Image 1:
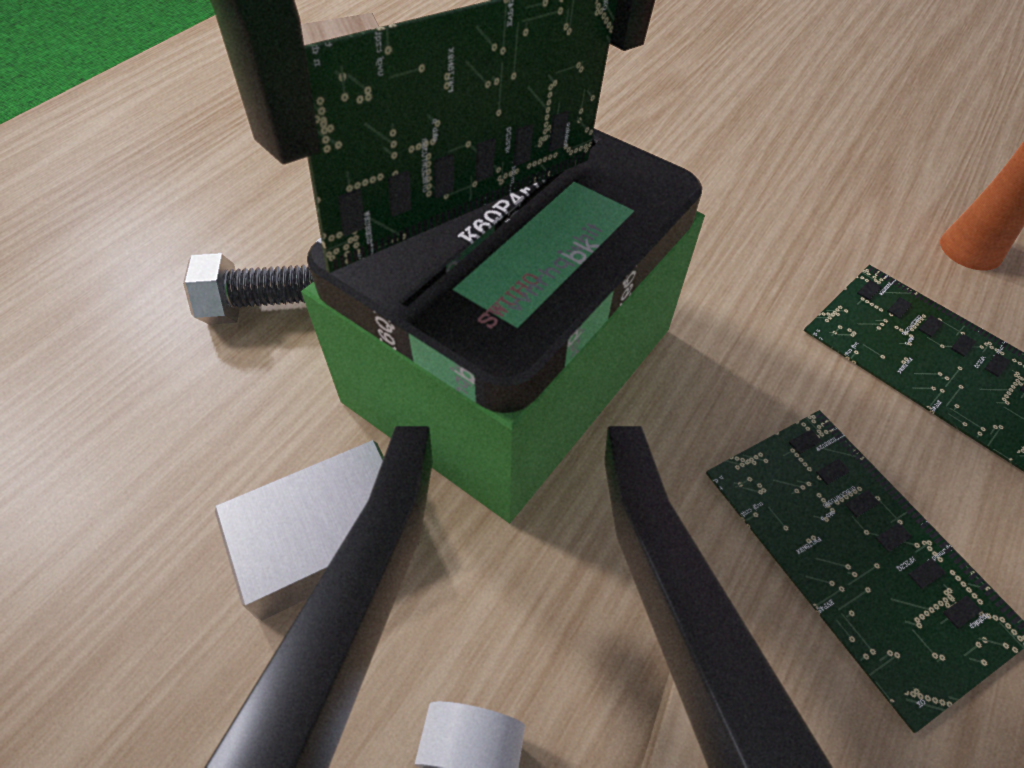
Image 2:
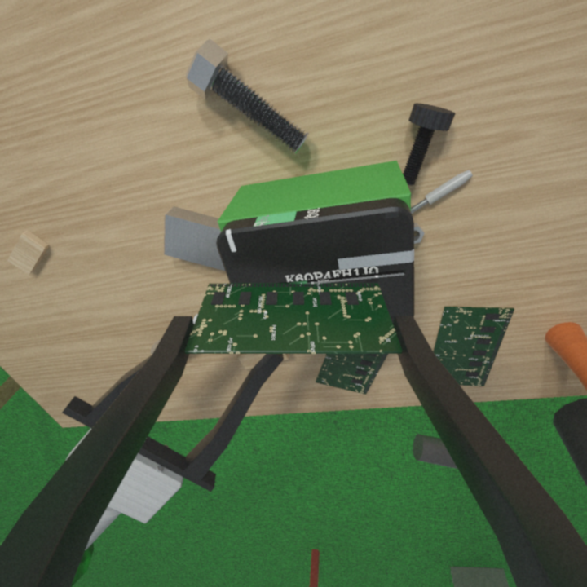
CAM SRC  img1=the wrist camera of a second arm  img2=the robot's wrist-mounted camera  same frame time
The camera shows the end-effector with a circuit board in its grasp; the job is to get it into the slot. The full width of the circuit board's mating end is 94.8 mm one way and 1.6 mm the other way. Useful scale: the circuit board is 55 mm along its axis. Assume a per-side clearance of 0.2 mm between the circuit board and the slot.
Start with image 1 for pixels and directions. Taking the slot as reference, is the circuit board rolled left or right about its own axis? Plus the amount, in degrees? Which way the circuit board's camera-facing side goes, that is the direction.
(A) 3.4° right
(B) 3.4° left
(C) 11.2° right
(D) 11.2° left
D

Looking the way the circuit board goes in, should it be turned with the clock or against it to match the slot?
Against it

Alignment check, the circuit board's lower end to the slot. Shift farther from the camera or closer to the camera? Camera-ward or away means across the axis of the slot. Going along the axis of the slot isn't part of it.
farther

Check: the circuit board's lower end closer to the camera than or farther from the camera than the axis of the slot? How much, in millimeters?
closer, 7.5 mm

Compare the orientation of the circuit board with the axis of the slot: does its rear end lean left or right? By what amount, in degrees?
right, 4.0°
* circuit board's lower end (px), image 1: [472, 209]
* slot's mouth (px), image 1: [511, 211]
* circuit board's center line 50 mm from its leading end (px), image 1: [480, 25]
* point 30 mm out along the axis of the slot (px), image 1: [512, 122]
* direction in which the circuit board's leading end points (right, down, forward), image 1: [-0.09, 0.65, 0.76]
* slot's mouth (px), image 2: [318, 281]
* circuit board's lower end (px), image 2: [293, 284]
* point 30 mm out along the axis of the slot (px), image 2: [314, 313]
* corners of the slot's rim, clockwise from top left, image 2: [243, 287], [399, 271], [399, 274], [244, 290]
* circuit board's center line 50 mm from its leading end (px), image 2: [293, 345]
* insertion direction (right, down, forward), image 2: [0.11, -0.58, 0.80]
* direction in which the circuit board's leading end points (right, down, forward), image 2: [0.00, -0.57, 0.82]
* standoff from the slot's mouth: 7.2 mm
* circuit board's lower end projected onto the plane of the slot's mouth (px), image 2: [294, 277]
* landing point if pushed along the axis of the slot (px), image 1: [473, 228]

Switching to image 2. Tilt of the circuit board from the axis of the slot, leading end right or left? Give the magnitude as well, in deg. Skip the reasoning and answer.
left, 6.3°
